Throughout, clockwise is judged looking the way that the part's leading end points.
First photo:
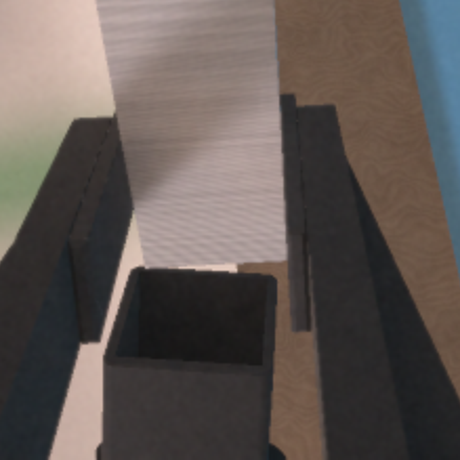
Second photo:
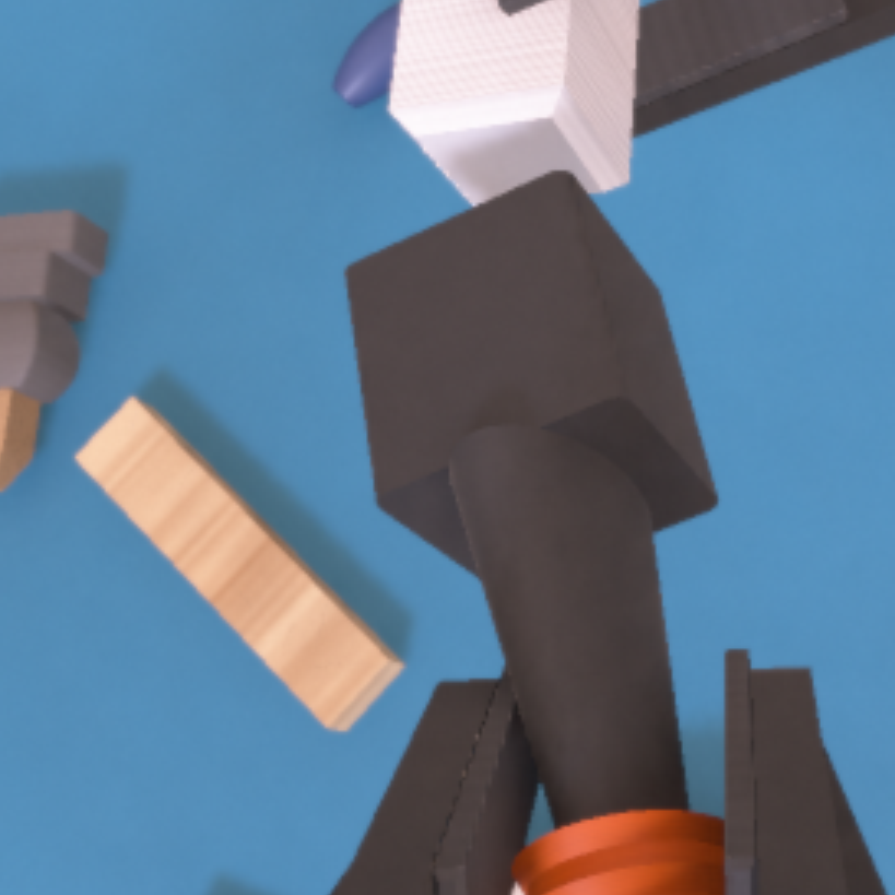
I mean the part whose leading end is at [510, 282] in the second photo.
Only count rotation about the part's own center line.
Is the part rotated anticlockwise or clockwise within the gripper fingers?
anticlockwise
